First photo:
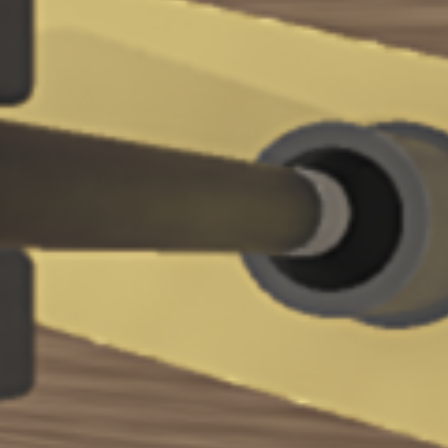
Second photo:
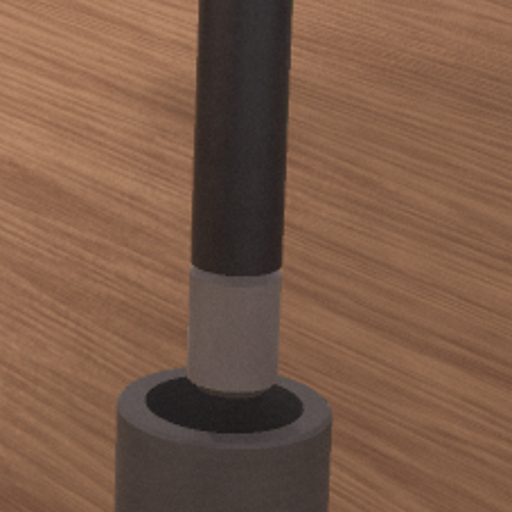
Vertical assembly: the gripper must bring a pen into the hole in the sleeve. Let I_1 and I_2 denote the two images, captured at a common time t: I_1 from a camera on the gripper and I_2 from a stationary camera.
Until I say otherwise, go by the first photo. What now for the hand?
It's lined up and straight, so push it straight in.
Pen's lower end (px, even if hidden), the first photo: x=308, y=213
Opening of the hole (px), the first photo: x=329, y=219
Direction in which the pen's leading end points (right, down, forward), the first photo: [0.42, 0.00, 0.91]
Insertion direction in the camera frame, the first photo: [0.42, 0.00, 0.91]
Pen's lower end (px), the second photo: x=231, y=385
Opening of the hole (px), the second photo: x=224, y=403
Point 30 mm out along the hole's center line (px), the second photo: x=235, y=91
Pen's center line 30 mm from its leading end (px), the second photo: x=243, y=70
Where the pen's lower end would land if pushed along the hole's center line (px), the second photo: x=230, y=409
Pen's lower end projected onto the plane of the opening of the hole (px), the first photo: x=314, y=213

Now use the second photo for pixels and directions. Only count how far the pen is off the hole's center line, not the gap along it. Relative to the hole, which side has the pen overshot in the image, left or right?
Right

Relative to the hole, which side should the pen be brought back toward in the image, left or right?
Left
